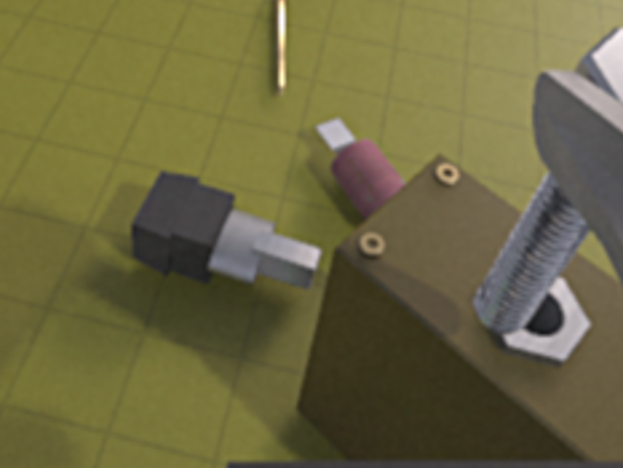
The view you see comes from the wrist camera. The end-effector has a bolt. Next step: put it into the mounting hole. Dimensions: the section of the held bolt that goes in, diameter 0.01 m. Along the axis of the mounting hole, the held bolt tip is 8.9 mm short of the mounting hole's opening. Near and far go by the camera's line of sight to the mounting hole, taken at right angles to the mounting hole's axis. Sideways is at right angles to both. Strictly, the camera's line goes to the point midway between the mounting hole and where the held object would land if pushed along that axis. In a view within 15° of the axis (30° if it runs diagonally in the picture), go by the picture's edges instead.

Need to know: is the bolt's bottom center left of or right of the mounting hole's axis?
Left
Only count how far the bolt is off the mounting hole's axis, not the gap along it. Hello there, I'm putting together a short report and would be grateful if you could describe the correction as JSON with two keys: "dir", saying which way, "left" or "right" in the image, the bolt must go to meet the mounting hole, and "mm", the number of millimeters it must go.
{"dir": "right", "mm": 5.8}
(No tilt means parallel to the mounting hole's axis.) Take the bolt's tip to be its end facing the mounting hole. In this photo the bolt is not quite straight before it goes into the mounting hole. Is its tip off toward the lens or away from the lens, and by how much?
Away from the lens, 5°
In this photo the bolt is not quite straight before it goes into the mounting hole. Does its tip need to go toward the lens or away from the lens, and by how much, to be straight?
Toward the lens, 5°
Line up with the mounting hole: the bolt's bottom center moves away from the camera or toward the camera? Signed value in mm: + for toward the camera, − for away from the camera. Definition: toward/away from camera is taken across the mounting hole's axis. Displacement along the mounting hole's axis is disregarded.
-10.9
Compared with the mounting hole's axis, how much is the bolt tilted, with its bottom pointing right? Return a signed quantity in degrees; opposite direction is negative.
-4
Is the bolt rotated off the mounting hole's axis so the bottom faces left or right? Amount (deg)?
4° left
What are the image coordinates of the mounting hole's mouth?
[536, 310]
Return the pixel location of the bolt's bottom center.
[500, 309]
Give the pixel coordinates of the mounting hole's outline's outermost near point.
[525, 331]
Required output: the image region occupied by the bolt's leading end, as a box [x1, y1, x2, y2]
[474, 285, 525, 334]
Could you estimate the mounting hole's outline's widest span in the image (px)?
63
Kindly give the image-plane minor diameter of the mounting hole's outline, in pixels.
46
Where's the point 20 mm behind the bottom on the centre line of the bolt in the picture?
[533, 257]
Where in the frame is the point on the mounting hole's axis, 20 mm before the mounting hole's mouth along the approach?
[567, 251]
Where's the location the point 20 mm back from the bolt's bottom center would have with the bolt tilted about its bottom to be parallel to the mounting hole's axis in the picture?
[530, 246]
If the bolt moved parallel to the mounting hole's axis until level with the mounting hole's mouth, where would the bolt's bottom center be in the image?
[488, 334]
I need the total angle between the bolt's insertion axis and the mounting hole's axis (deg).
6
